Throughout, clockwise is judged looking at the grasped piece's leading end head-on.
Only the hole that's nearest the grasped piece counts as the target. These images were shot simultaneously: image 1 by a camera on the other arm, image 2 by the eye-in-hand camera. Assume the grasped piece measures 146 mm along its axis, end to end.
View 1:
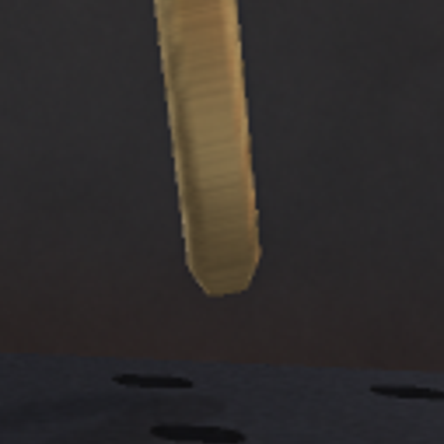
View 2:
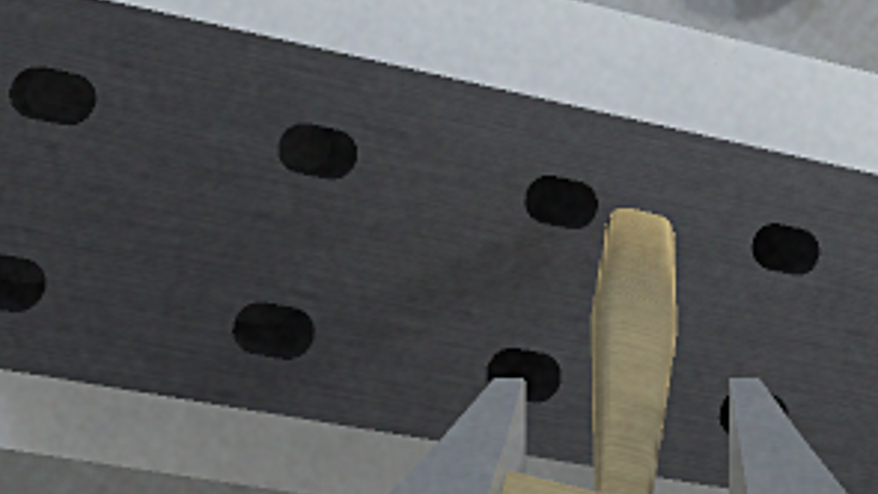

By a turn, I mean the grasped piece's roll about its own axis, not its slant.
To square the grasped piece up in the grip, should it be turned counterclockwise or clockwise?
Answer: Clockwise
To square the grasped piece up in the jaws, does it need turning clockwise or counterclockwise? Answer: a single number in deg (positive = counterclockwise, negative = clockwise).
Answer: -14
